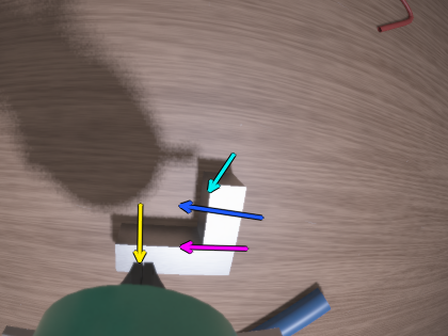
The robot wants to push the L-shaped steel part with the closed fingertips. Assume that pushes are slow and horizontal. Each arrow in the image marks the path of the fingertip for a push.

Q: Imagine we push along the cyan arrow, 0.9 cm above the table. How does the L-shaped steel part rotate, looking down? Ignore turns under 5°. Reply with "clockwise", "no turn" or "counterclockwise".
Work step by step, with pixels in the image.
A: The push goes from [233, 154] to [209, 190].
In the image, it goes mostly down.
The center of mass is at [189, 235]. Projected to the push's height, it's at [188, 230].
The push's line passes through the center of mass.
Pushing down, through the center of mass, slides it with almost no turn.
Answer: no turn
